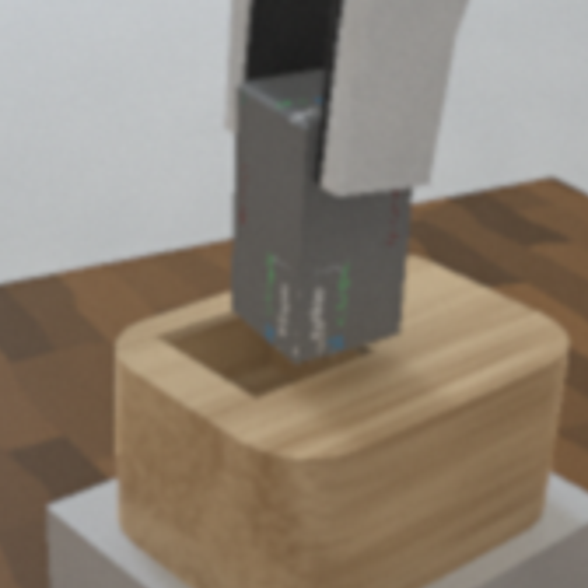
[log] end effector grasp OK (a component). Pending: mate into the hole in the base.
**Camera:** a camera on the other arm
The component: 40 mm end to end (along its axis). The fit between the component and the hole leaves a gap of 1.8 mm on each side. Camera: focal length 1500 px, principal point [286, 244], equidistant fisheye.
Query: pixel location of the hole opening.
[264, 344]
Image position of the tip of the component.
[314, 325]
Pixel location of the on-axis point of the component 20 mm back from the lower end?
[320, 214]
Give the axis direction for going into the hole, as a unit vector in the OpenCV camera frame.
[-0.04, 0.91, 0.40]
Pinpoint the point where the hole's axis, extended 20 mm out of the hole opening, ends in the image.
[269, 233]
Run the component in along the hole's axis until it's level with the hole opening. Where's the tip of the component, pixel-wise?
[313, 349]
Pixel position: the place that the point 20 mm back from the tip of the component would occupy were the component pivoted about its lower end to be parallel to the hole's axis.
[320, 212]
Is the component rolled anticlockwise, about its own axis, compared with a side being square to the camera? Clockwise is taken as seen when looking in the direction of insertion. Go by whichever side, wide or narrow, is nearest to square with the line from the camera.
yes
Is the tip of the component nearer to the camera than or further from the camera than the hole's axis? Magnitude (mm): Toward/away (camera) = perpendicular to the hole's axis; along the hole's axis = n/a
nearer, 1 mm
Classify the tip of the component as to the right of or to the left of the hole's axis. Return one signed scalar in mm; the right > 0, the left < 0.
8
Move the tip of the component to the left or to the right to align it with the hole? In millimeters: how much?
left, 8 mm
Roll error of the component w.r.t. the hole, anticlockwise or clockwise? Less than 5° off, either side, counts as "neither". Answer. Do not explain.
clockwise
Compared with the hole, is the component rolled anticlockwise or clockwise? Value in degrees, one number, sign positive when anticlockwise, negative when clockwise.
-10
